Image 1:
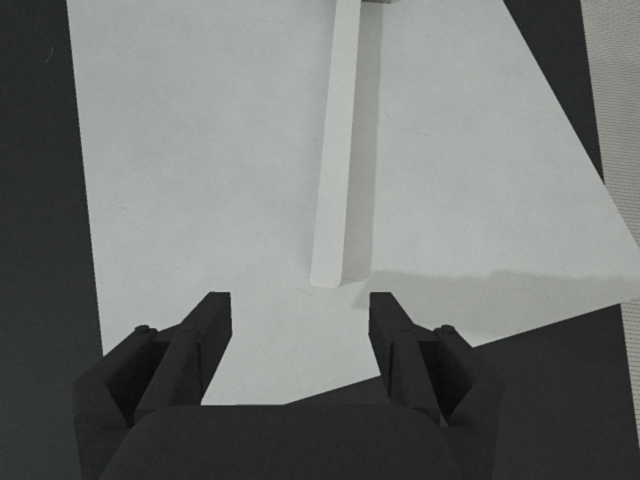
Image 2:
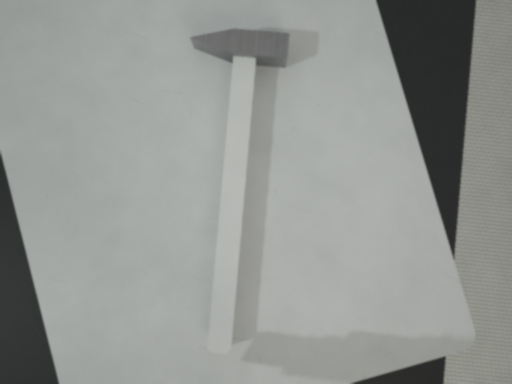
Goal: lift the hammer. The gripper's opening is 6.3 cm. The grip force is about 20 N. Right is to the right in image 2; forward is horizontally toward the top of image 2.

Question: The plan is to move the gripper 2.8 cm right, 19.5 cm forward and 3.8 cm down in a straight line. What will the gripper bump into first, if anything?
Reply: Nothing
